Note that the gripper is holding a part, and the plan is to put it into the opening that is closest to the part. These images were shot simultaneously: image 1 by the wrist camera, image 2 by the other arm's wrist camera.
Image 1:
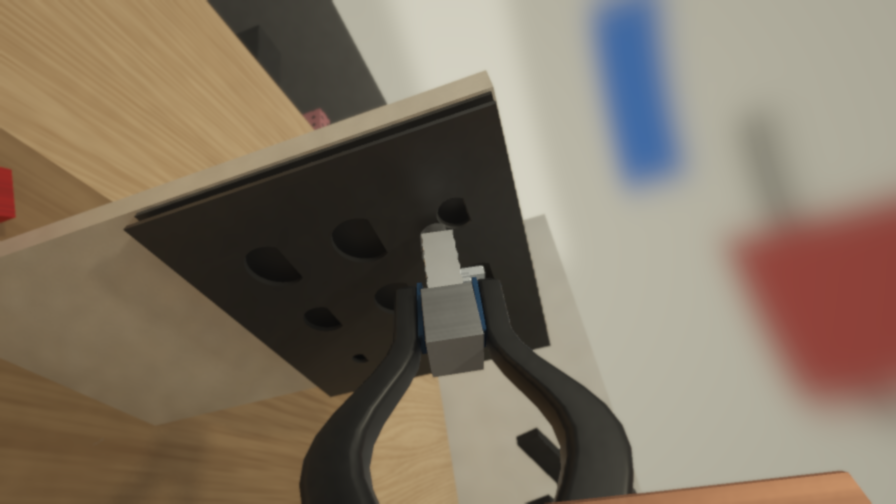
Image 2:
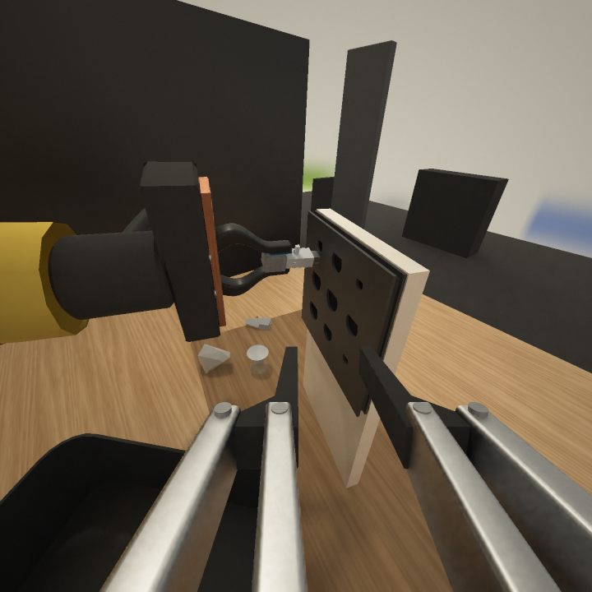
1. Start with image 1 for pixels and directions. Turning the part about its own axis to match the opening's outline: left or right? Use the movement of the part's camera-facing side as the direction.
left
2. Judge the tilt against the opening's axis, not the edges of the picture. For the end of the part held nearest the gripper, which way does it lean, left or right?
right
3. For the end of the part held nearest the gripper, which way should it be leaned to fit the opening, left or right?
left
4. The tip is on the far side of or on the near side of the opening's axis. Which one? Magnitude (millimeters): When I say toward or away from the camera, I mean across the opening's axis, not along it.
far side, 6 mm
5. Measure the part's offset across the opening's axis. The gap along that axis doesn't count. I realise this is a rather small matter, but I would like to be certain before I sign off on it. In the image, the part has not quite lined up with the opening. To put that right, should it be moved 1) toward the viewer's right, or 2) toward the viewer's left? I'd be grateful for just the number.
1
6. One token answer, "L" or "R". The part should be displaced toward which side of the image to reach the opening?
R
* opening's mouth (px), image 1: x=455, y=213
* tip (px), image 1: x=436, y=235
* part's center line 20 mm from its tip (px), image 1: x=443, y=278
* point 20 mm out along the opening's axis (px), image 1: x=462, y=255
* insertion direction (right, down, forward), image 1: [-0.08, -0.69, 0.72]
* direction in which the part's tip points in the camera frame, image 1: [-0.13, -0.67, 0.73]
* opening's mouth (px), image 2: x=319, y=245
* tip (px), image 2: x=317, y=256
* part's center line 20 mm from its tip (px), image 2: x=295, y=258
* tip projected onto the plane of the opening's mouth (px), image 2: x=320, y=256
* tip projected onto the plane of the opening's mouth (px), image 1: x=436, y=230
